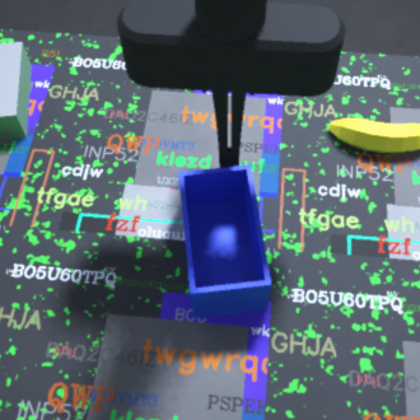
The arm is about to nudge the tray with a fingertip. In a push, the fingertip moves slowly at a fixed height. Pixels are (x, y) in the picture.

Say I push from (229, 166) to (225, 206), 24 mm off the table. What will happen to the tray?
It slides along with almost no turn.
